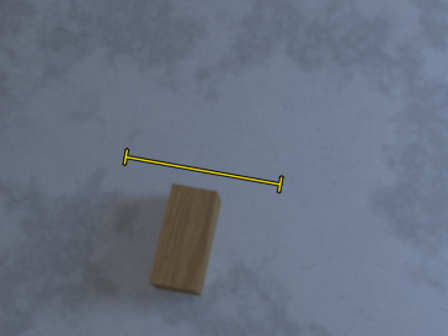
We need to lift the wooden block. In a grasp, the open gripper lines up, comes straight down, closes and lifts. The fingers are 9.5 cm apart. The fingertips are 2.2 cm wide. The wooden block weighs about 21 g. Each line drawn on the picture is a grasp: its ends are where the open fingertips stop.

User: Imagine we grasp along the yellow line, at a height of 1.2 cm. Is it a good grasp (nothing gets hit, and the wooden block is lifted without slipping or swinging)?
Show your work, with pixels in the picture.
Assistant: Open fingertips: [125, 156] and [280, 184]
Way in: clear.
Between the pads: nothing. They close 0.3 cm to the side of it.
Answer: No
